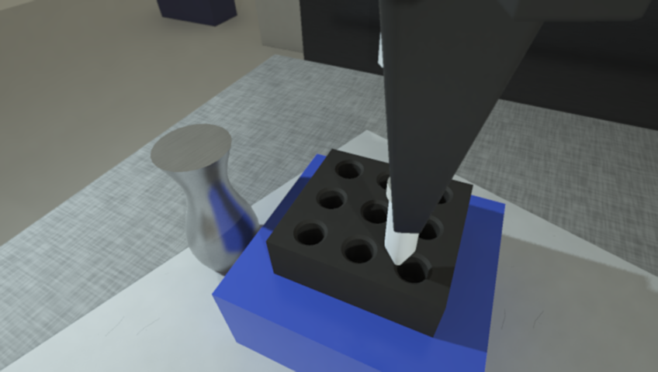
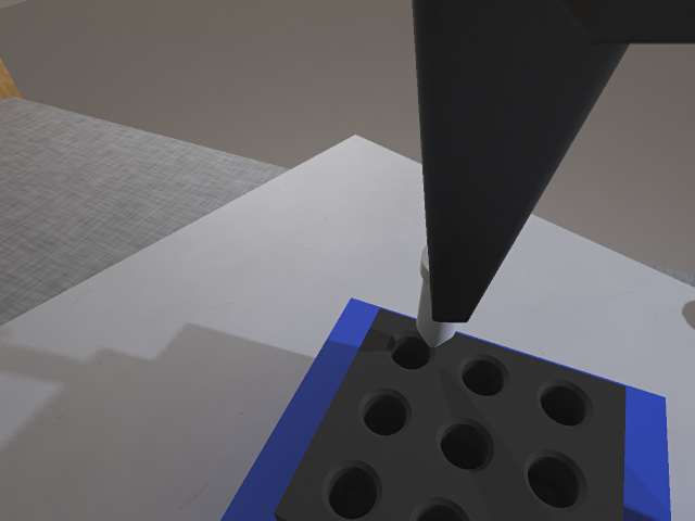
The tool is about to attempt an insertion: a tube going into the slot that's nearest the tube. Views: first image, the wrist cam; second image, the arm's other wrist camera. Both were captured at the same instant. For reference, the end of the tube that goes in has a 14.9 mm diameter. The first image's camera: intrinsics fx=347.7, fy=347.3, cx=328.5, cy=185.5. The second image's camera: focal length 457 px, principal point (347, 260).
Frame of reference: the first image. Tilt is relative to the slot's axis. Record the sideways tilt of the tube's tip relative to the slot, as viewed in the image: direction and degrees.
Right, 2°
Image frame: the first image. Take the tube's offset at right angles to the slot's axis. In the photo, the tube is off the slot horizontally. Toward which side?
The left side
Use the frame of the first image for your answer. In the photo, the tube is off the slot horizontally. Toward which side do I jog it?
The right side
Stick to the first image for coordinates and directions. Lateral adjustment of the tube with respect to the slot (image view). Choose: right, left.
Right
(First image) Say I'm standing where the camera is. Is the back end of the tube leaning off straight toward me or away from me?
Away
